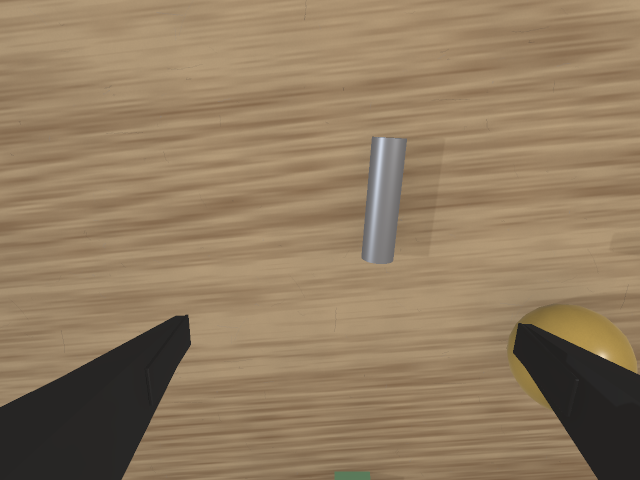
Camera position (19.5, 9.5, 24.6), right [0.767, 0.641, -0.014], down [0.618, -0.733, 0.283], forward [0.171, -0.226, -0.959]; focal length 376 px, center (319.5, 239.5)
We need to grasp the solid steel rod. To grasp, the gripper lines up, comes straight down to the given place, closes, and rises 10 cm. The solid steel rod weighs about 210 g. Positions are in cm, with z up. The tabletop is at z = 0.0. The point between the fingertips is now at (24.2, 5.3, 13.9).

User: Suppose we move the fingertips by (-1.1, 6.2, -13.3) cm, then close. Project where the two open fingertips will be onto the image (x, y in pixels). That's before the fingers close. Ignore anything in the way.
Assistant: (305, 140) and (474, 143)

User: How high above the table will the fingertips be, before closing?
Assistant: 0.5 cm

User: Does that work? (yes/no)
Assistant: yes

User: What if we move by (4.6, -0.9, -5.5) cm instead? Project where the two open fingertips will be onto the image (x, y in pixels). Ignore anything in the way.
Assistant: (295, 338) and (509, 344)

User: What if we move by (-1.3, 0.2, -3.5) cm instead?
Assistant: (197, 263) and (456, 269)

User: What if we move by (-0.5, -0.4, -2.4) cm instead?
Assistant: (195, 296) and (468, 303)

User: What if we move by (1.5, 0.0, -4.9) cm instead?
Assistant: (255, 293) and (485, 299)
